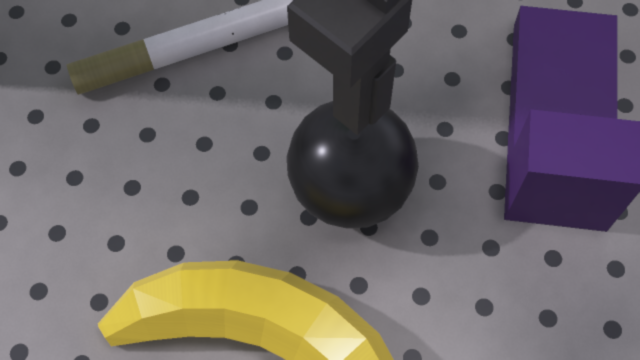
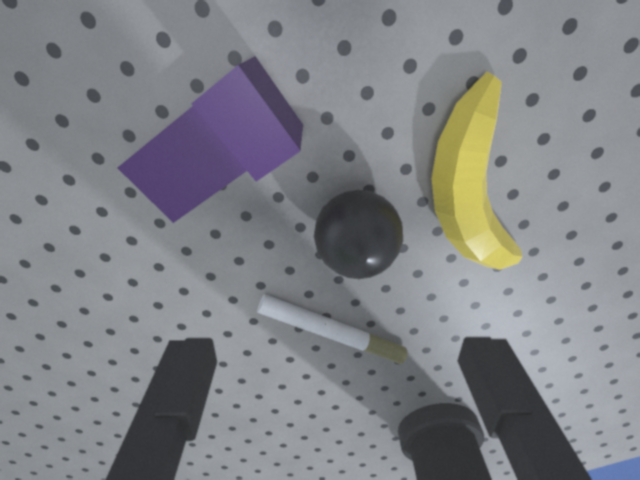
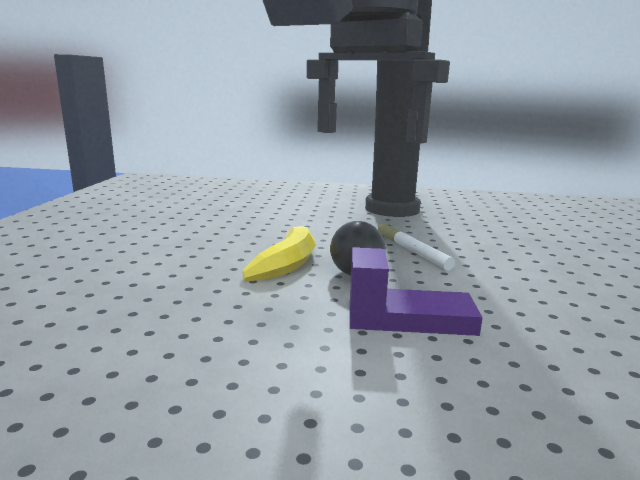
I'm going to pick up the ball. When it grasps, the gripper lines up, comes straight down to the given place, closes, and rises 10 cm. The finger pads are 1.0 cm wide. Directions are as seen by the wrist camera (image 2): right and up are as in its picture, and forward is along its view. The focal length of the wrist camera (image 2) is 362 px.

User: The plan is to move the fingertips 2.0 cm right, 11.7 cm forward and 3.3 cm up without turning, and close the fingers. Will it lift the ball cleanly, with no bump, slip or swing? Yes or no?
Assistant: Yes

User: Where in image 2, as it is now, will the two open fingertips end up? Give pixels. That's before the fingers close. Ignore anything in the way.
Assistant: (296, 247) and (422, 247)

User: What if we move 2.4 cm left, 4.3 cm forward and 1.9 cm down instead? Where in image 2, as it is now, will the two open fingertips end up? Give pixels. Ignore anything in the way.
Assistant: (191, 362) and (373, 361)

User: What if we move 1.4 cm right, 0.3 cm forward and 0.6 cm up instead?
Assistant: (258, 331) and (496, 330)

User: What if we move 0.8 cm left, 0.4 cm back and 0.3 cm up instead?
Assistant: (189, 344) and (441, 343)

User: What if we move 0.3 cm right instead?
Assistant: (225, 350) and (469, 349)
